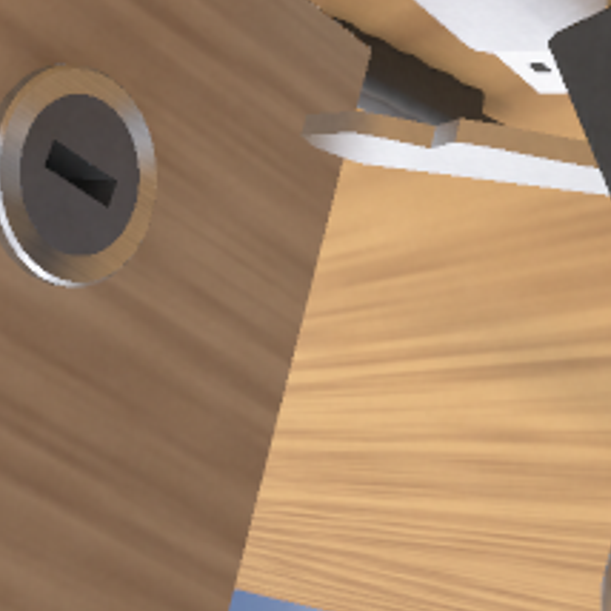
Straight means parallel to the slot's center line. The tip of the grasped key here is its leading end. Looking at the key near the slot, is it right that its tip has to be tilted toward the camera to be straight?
No

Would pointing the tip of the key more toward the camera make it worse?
Yes

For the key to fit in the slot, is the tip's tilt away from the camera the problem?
No

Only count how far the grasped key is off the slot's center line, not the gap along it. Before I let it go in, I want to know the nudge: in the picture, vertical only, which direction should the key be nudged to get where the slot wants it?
Down

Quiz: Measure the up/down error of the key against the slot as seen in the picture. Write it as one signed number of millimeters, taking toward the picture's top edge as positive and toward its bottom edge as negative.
+4.1 mm

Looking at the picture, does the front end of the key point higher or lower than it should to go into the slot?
higher

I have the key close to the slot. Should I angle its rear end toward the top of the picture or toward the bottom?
Top

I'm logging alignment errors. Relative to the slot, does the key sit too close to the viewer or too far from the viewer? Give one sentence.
It sits too far from the viewer.
